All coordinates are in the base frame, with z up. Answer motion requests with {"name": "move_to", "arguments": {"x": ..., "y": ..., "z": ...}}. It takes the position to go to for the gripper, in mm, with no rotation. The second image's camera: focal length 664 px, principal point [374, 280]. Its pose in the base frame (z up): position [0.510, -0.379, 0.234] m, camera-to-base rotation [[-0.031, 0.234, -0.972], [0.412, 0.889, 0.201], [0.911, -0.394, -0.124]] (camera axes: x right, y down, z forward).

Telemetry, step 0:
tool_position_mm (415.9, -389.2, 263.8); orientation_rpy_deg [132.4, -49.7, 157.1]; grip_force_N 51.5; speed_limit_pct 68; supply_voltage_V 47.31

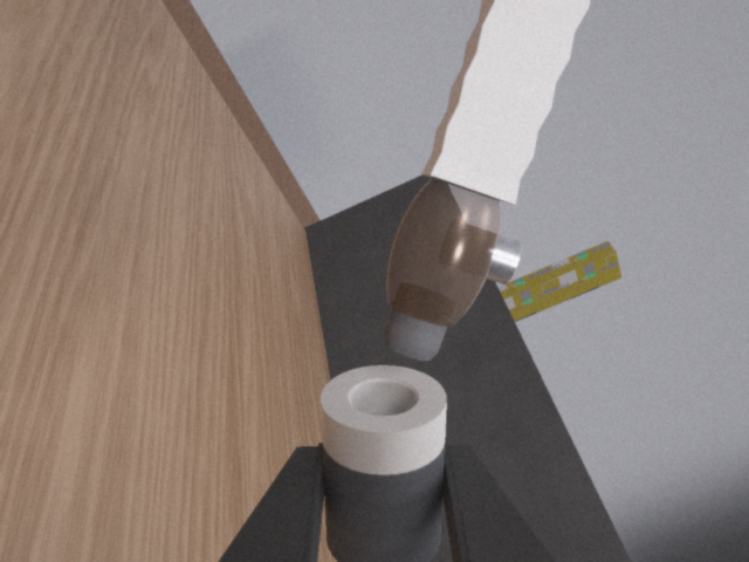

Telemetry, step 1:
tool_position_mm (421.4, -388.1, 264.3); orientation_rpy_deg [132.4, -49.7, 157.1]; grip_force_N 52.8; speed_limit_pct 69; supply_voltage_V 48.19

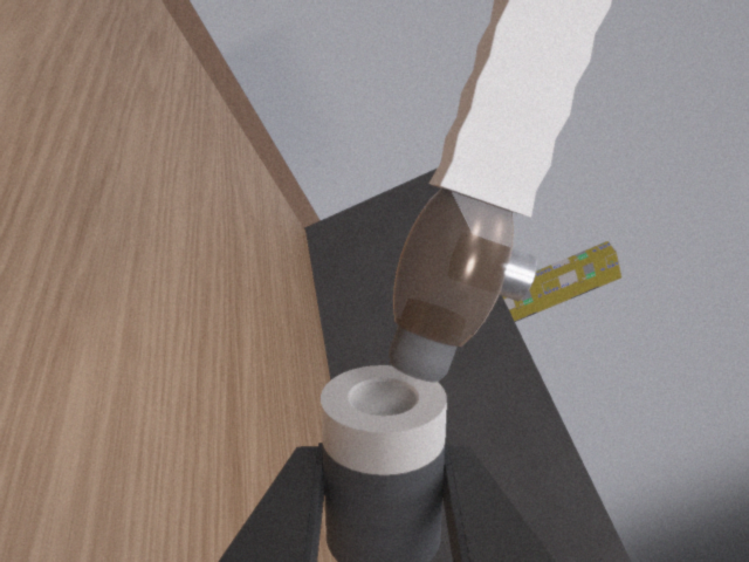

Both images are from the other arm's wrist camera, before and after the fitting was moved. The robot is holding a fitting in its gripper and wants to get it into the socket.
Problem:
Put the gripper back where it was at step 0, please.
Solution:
{"name": "move_to", "arguments": {"x": 415.9, "y": -389.2, "z": 263.8}}
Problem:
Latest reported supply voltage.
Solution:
48.19 V
